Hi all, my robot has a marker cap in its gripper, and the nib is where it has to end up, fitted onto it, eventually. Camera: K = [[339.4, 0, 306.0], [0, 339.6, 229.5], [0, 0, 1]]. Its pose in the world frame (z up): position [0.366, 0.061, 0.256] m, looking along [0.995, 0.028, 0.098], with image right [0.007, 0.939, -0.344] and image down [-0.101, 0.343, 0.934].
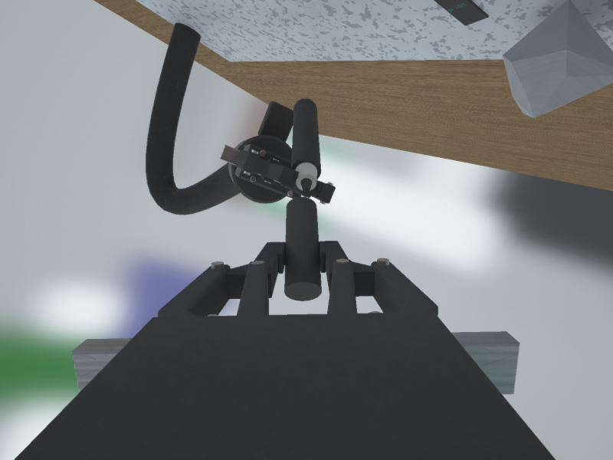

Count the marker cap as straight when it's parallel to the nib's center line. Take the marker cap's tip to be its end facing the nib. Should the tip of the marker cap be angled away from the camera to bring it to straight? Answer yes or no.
yes
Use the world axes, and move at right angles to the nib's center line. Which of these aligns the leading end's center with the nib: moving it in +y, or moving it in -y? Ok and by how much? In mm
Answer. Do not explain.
+y, 1.4 mm
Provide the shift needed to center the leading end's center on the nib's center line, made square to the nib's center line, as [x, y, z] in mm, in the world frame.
[-2.7, 1.4, -4.2]
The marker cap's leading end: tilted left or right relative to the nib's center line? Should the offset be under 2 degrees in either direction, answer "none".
none
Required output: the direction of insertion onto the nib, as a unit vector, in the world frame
[0.79, -0.23, -0.57]
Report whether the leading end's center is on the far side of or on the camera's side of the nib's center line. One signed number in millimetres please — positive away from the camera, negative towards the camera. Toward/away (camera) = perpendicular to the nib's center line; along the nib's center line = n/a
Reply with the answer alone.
+4.4
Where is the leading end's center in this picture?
(301, 207)
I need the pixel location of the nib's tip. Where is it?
(306, 190)
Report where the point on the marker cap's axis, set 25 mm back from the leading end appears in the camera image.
(302, 242)
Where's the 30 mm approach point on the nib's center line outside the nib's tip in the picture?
(306, 226)
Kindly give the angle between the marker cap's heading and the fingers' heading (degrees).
38 degrees
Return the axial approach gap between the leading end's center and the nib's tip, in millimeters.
9.7 mm
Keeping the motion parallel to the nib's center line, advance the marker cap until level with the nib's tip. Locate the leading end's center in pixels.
(301, 196)
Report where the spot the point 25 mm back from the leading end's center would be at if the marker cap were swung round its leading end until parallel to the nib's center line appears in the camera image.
(301, 239)
